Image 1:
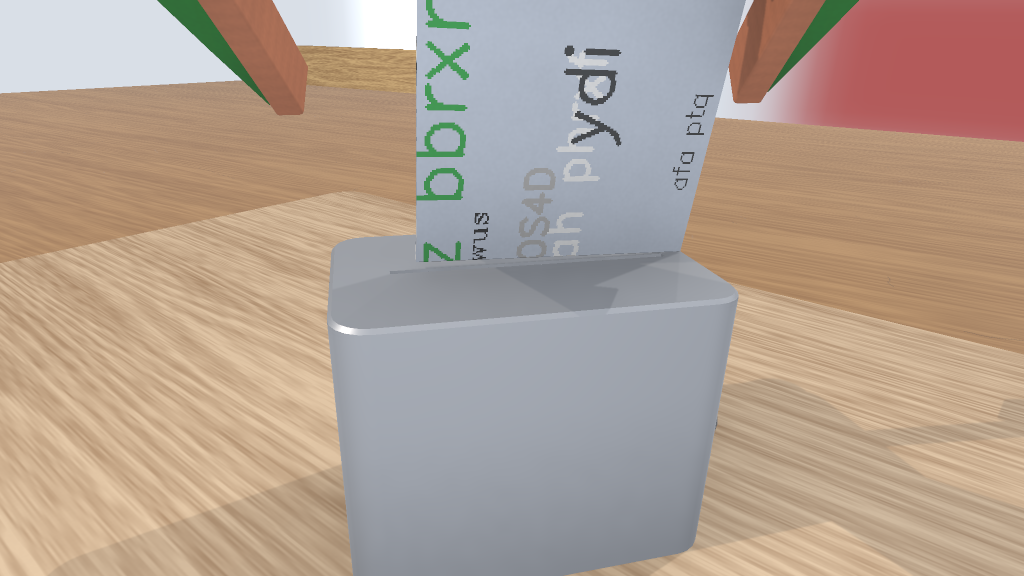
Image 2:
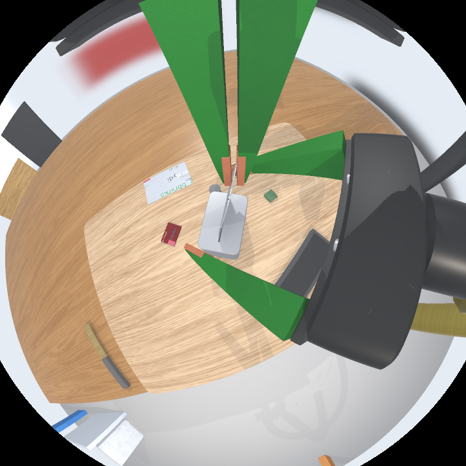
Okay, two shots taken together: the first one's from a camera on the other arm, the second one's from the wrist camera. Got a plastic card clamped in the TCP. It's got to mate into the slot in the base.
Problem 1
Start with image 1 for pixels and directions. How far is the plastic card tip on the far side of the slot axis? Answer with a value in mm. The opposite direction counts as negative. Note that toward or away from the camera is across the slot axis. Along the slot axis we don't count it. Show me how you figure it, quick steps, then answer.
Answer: Image 1: bottom at (554, 255), slot at (533, 263)
Image 2: bottom at (223, 214), slot at (223, 218)
Let g be the gap along the axis, d the offset away from image 1's camera, and s the offset to the right in image 1
s ≈ 4.0 mm
In image 1 it looks 1.6 mm out along the axis: 0.94 g + 0.34 d - 0.01 s = 1.6
In image 2 it looks 0.7 mm across the axis (right is positive): -0.75 d + 0.66 s = 0.7
Solving: g = 0.8 mm, d = 2.6 mm
Answer: +2.6
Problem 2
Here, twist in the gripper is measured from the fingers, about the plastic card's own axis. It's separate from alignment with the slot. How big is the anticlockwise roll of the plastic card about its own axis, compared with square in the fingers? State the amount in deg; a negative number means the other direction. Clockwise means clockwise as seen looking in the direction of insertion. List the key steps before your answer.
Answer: Across its bottom, its midline runs from (423, 261) to (673, 251)
Square in the fingers, that would run from (429, 275) to (660, 239)
So it's rolled about 11° clockwise
Answer: -11
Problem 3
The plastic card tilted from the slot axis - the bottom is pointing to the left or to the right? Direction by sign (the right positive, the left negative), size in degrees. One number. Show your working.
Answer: Bottom at (554, 255)
30 mm back along its center line: (576, 101)
If it were straight, that would be at (562, 96)
The difference has a component of 12.7 px to the right
At about 5.77 px/mm, that's 12.7 / 5.77 = 2.2 mm
Its rear end leans asin(2.2 / 30) = 4° that way, so its bottom points to the left
Answer: -4
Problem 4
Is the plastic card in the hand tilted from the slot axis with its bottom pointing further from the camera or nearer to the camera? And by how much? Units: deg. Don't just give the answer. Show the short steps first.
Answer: If it were straight, the plastic card would be seen about 71° from end-on
It's seen about 62° from end-on
Its rear end leans 71 - 62 = 9° nearer to the camera, so its bottom points further from the camera
Answer: further, 9°
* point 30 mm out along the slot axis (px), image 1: (540, 101)
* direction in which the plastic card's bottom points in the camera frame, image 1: [-0.08, 0.85, 0.53]
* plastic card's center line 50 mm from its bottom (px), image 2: (228, 193)
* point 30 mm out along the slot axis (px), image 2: (221, 207)
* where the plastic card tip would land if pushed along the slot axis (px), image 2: (223, 214)
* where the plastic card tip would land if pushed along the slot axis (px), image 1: (554, 259)
